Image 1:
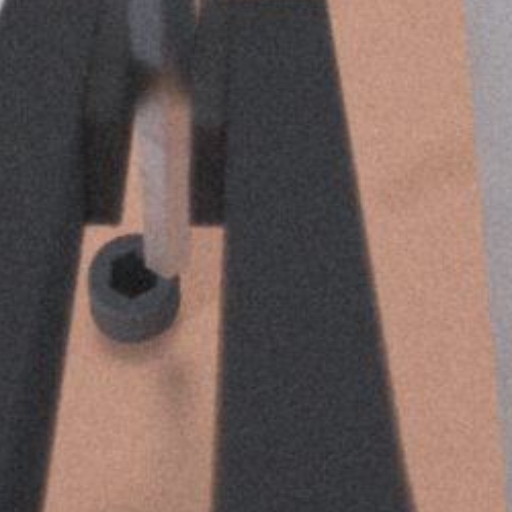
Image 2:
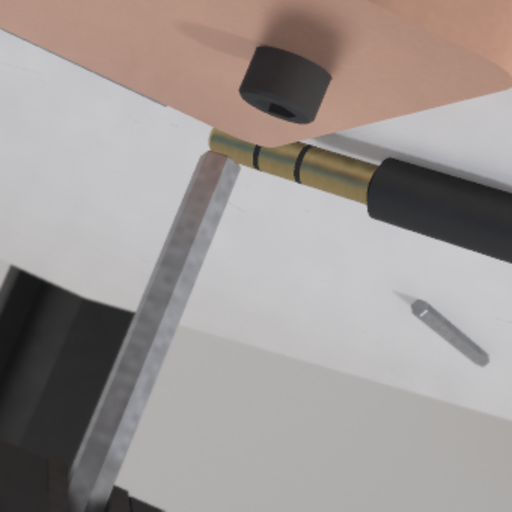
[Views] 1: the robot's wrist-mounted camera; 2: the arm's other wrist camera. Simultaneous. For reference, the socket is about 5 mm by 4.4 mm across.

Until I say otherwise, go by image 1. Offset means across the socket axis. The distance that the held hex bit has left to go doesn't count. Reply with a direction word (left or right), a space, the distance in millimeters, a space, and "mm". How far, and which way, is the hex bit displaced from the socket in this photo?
right 3.3 mm
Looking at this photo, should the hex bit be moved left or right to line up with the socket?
It should be moved left.
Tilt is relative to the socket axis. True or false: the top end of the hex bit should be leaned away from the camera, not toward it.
True
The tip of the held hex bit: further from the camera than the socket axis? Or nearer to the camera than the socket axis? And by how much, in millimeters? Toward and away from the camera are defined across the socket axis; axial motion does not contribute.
nearer, 2.3 mm
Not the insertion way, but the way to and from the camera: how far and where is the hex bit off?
2.3 mm too close to the camera
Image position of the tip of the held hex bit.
(168, 254)
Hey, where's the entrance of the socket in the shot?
(133, 273)
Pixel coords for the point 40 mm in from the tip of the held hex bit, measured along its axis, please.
(165, 76)
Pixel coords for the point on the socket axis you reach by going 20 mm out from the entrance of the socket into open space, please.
(124, 164)
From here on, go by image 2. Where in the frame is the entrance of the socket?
(274, 108)
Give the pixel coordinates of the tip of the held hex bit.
(221, 159)
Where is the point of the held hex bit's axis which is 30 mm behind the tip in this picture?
(110, 432)
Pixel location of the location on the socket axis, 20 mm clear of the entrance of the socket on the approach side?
(201, 283)
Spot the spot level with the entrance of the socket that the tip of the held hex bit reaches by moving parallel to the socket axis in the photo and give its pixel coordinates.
(249, 92)
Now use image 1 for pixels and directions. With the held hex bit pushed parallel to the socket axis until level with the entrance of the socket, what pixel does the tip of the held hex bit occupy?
(170, 293)
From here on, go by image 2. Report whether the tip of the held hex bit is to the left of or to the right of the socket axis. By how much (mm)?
left, 3.0 mm
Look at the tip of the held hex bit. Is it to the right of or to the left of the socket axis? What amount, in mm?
left, 3.0 mm
